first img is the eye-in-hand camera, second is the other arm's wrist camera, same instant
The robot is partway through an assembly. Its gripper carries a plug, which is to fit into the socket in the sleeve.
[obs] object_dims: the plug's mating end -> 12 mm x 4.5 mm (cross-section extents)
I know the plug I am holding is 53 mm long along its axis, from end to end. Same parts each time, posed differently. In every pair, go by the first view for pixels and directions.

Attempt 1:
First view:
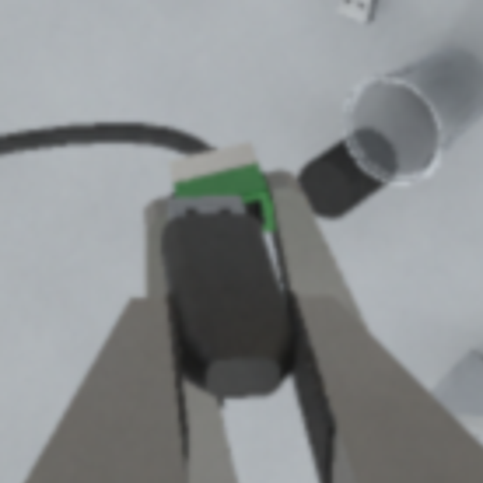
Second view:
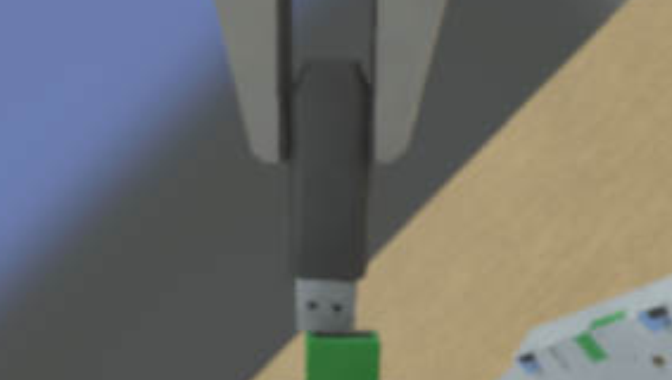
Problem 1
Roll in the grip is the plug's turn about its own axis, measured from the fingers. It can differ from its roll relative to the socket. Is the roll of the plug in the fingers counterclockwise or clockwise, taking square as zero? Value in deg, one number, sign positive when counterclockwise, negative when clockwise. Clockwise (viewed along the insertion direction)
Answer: 0
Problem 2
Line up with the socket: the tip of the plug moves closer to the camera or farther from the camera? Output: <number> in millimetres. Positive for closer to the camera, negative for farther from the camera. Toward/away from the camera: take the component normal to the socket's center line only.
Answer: -3
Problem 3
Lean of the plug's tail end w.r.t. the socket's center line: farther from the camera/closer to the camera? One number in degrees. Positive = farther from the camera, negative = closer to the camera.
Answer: 4
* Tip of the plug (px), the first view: (204, 208)
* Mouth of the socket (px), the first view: (227, 220)

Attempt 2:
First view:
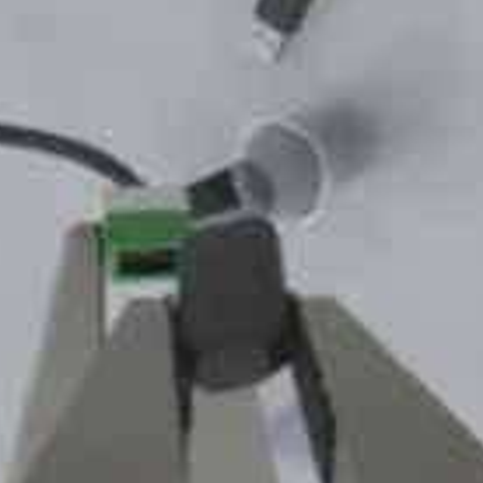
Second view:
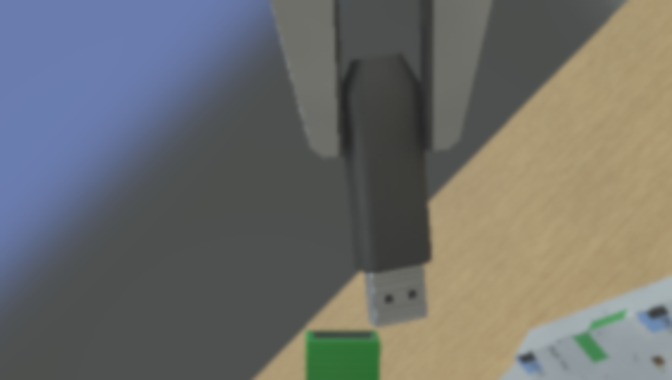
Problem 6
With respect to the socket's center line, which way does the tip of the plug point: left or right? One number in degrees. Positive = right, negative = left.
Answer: 6
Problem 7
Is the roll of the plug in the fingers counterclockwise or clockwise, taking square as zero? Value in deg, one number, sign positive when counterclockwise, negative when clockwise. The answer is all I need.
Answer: 17
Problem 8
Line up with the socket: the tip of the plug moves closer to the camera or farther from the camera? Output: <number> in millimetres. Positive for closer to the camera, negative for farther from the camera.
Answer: -4
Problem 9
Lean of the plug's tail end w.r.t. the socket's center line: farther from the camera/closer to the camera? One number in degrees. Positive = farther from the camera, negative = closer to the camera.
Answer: -5
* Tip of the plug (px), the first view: (229, 223)
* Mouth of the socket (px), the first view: (153, 262)
